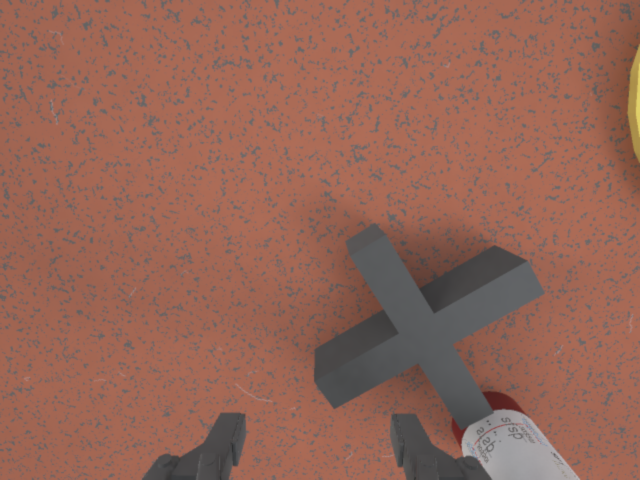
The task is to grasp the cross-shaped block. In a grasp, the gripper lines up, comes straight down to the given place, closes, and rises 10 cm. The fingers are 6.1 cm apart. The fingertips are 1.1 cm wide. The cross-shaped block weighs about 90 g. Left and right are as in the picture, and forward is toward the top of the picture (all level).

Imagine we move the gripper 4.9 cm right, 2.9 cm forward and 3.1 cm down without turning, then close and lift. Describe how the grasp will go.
It's held firmly, and lifts cleanly.

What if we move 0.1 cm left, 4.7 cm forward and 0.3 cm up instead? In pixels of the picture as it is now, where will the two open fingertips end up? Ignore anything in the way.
(236, 325) and (395, 326)

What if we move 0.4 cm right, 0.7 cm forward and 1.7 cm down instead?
(262, 384) and (392, 385)

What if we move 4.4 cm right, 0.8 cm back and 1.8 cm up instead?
(353, 477) and (514, 478)

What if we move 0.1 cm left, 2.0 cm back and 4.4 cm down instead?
(263, 395) and (371, 396)

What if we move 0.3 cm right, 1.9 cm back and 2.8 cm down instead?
(264, 415) and (383, 415)

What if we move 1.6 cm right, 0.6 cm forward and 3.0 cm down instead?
(290, 369) and (411, 370)

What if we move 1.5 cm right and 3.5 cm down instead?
(288, 374) and (404, 374)
